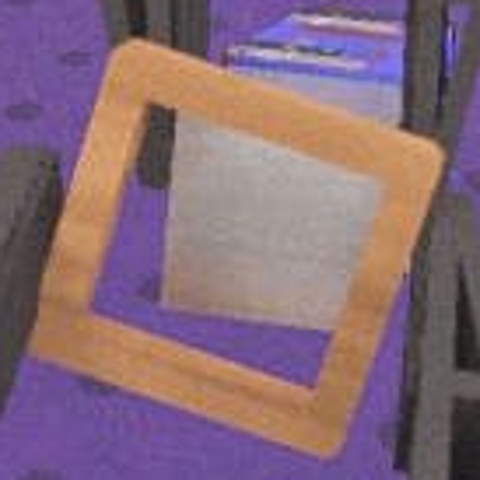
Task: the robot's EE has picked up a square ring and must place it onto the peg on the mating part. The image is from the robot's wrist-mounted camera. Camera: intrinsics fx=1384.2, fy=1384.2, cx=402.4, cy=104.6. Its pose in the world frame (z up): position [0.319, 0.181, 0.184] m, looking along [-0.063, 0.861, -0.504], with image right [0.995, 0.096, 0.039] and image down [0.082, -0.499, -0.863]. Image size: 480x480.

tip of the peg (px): x=276, y=217
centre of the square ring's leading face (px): x=236, y=243
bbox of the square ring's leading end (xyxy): [35, 33, 447, 443]
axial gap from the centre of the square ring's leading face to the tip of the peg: 11.2 mm
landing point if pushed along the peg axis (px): x=257, y=217
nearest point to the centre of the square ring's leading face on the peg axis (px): x=256, y=243
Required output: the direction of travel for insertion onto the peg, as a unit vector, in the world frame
[0.01, 0.93, -0.37]
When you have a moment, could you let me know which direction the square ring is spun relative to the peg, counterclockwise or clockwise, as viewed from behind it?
Clockwise
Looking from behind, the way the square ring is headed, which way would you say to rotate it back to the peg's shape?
Counterclockwise.
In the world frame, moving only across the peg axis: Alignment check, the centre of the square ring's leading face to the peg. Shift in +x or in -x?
+x
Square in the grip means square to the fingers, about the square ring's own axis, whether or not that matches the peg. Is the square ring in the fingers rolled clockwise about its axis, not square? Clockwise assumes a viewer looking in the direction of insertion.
yes
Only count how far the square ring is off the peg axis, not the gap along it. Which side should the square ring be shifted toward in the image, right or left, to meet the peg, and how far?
Right, 2.0 mm
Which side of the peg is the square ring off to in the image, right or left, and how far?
Left, 2.0 mm
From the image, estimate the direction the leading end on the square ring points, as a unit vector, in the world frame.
[-0.01, 0.95, -0.33]
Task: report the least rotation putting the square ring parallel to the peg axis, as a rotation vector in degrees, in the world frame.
[-2, 0, -1]
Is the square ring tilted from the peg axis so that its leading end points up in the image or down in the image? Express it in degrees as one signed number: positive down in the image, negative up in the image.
-2
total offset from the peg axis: 2.0 mm
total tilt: 3°
